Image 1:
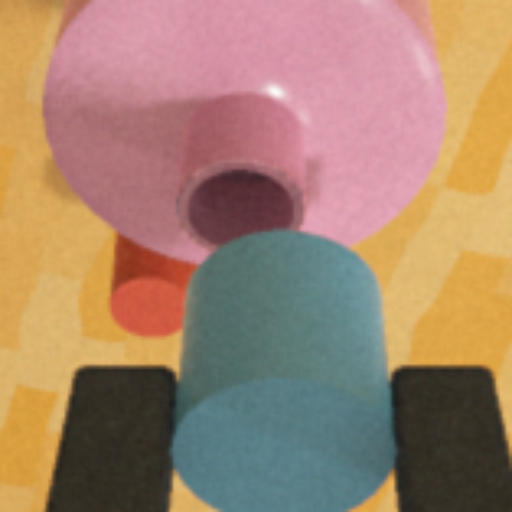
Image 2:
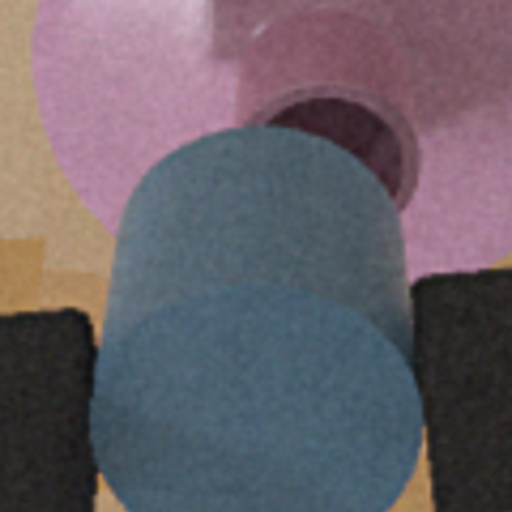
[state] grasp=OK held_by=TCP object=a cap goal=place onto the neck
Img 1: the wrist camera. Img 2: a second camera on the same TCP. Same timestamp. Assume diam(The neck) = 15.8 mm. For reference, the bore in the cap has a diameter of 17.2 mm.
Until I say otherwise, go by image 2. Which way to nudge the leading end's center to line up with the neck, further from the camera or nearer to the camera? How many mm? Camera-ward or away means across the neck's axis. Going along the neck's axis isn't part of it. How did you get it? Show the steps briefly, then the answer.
Image 2: leading end at (260, 252), neck at (325, 166)
Image 1: leading end at (283, 302), neck at (240, 211)
Let g be the gap along the axis, d the offset away from image 2's camera, and s the offset to the right in image 2
s ≈ -5.3 mm
In image 2 it looks 6.2 mm out along the axis: 0.51 g + 0.86 d + 0.03 s = 6.2
In image 1 it looks 9.9 mm out along the axis: 0.66 g - 0.75 d - 0.04 s = 9.9
Solving: g = 13.8 mm, d = -0.8 mm
=> 0.8 mm further
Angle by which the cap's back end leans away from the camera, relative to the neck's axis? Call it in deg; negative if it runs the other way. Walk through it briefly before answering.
If it were straight, the cap would be seen about 33° from end-on
It's seen about 33° from end-on
Its back end leans 33 - 33 = 0°
=> 0
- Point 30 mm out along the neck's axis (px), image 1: (232, 410)
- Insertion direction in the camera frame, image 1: [0.00, -0.53, 0.85]
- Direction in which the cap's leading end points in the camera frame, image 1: [0.00, -0.53, 0.85]
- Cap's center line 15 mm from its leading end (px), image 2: (257, 375)
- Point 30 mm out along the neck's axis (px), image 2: (334, 395)
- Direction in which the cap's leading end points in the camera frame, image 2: [0.01, -0.31, 0.95]
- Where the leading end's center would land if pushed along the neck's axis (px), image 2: (262, 159)
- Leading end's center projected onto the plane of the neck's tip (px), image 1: (283, 219)
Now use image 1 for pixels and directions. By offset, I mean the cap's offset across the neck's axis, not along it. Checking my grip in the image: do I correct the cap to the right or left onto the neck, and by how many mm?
Left, 5.2 mm
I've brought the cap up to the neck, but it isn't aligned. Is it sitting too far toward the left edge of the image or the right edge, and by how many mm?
The right edge, 5.2 mm
